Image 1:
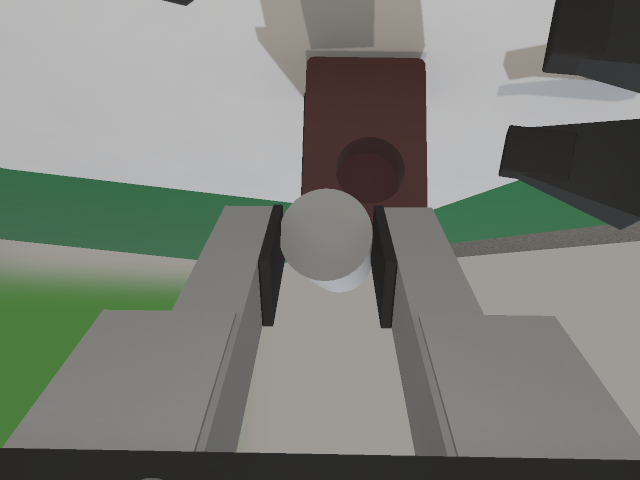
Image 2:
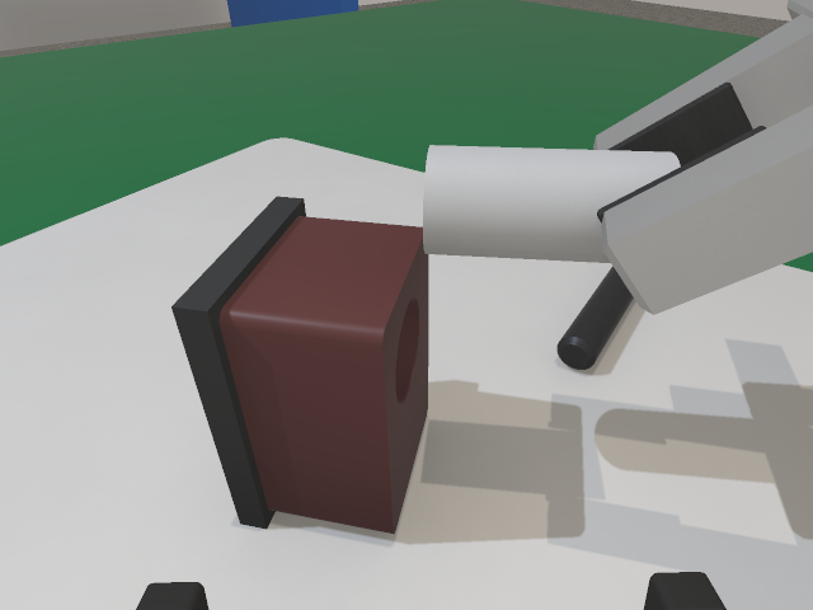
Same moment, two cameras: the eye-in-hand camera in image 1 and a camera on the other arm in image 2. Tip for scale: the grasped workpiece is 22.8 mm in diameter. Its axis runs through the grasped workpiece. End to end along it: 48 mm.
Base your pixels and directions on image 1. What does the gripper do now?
Tilt the grasped workpiece's tail end 5 degrees right, pivoting on its tip. Move the grasped workpiece 11.7 mm right and 33.0 mm up in the image. Then slide it straight in.
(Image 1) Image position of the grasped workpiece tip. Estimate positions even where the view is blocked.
(338, 259)
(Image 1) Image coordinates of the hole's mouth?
(370, 169)
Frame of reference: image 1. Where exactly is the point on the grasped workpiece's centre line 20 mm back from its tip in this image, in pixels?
(334, 250)
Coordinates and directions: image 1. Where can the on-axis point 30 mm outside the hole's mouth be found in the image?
(379, 137)
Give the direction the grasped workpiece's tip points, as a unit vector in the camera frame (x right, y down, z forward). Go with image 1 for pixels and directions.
[0.11, 0.17, 0.98]
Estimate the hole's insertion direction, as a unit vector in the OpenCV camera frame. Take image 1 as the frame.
[0.02, 0.17, 0.99]
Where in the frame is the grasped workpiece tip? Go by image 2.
(428, 200)
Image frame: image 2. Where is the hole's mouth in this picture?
(408, 350)
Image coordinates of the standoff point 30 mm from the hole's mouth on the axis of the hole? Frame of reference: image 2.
(539, 367)
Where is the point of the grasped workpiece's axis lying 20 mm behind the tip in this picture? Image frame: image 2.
(523, 204)
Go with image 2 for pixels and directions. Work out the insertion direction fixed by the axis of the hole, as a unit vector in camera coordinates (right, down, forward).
[-0.98, -0.11, 0.19]
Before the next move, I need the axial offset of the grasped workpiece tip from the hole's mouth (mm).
2.6
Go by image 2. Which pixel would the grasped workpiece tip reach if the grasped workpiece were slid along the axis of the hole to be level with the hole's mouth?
(416, 199)
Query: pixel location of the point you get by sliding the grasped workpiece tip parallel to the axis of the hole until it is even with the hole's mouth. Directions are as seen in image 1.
(338, 260)
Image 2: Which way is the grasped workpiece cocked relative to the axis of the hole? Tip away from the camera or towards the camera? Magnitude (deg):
5 degrees towards
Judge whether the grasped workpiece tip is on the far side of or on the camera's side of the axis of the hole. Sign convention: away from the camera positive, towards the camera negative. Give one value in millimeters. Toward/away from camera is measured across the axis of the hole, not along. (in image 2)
-9.4
